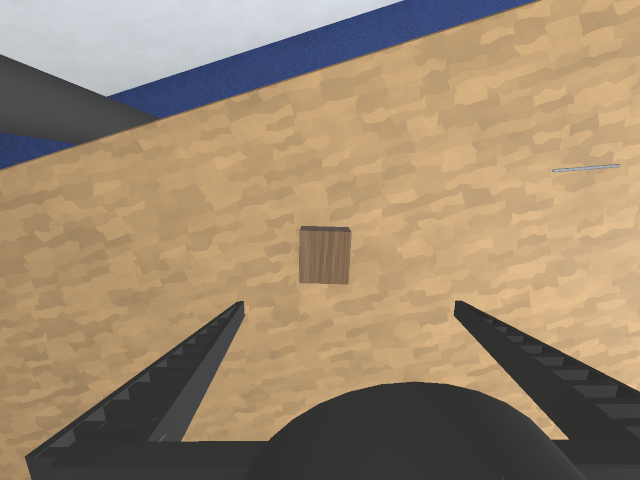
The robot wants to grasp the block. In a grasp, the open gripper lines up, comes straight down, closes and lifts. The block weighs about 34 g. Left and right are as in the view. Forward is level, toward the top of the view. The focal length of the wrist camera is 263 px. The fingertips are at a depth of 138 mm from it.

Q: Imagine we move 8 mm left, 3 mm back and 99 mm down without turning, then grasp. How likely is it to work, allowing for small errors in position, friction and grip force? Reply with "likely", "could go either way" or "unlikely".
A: could go either way

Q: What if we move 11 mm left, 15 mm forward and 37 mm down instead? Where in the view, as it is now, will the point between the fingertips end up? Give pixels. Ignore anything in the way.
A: (326, 260)

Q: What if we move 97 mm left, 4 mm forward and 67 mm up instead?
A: (22, 409)

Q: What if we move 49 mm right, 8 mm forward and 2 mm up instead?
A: (445, 295)

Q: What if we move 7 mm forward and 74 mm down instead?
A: (339, 256)

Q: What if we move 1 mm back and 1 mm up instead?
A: (349, 311)

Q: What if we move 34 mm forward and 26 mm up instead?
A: (359, 261)

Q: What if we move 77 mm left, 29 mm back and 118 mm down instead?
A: (256, 279)

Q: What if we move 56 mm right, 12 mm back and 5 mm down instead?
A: (449, 323)
